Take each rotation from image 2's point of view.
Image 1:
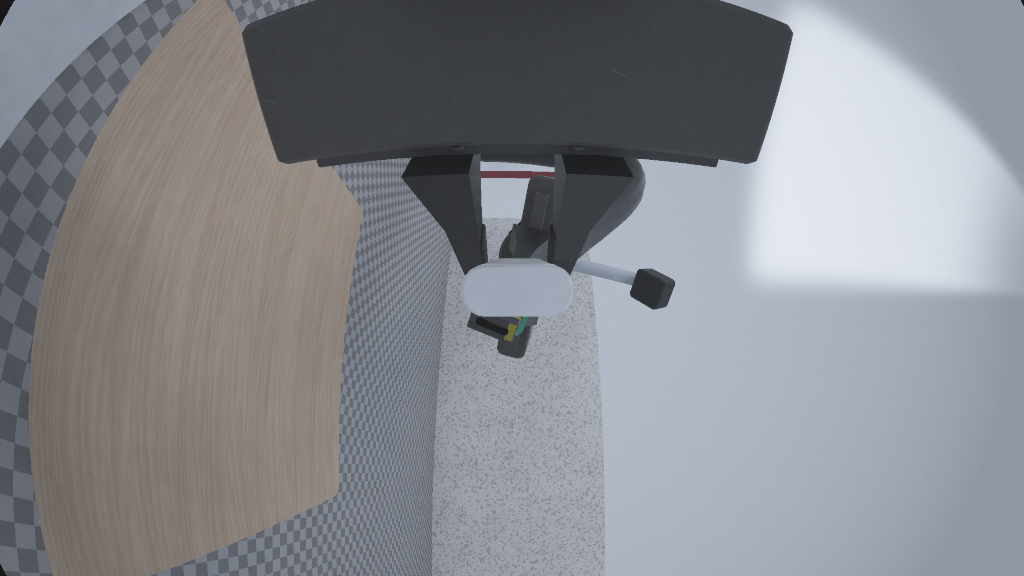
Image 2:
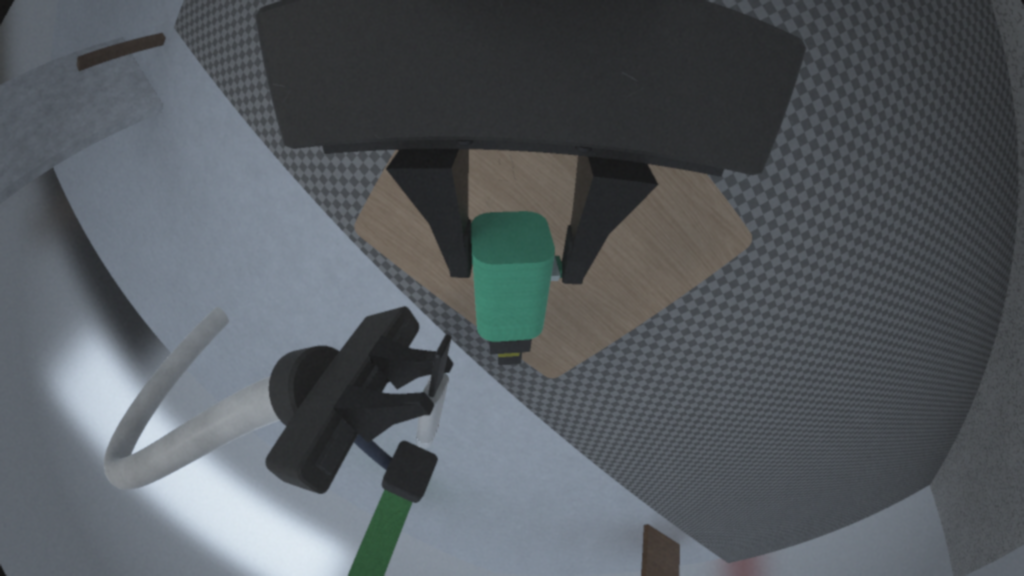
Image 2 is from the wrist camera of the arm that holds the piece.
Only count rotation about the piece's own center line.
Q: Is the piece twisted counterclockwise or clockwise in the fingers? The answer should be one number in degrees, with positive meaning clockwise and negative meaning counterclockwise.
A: -8
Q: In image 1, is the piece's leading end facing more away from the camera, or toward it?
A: toward
